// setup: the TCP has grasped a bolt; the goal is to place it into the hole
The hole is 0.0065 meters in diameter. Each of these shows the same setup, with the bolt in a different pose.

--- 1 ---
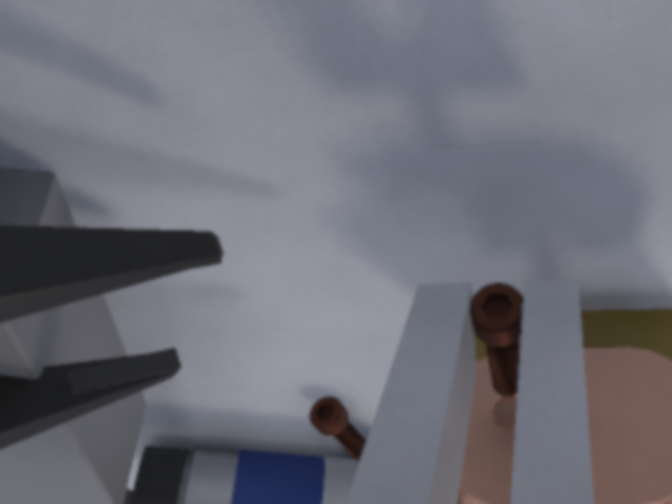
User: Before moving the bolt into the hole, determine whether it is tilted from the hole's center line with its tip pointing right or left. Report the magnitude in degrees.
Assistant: Left, 0.1 deg
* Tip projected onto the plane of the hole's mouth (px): (510, 402)

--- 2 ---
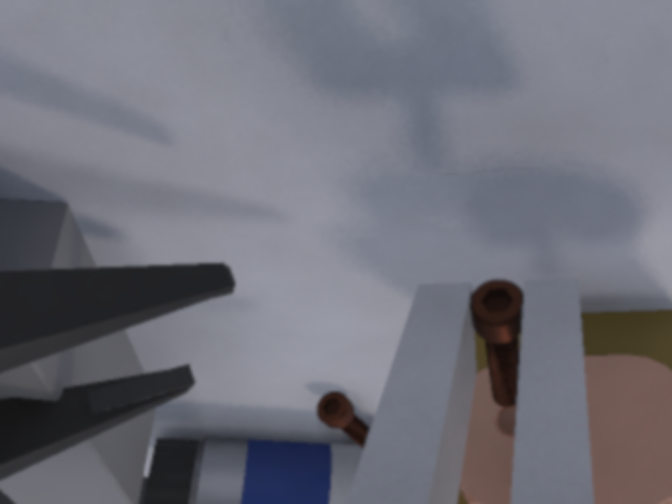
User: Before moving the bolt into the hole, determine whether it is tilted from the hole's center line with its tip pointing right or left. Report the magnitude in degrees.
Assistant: Left, 1.7 deg
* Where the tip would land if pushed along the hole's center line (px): (513, 425)
